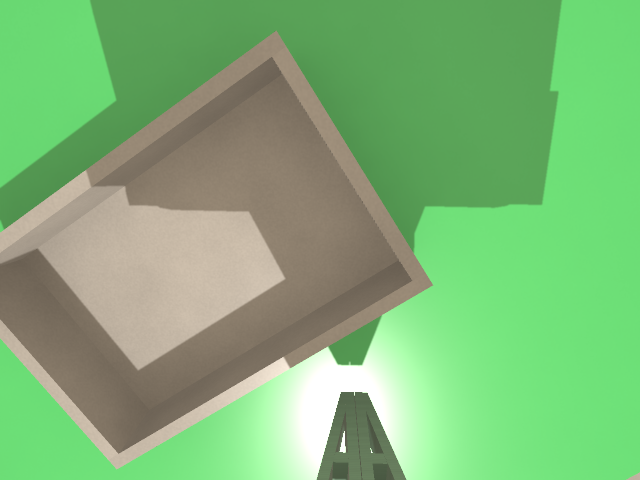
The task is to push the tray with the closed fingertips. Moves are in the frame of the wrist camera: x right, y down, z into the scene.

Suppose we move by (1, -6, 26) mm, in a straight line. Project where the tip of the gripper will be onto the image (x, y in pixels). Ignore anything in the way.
(349, 357)

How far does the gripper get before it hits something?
About 12 mm
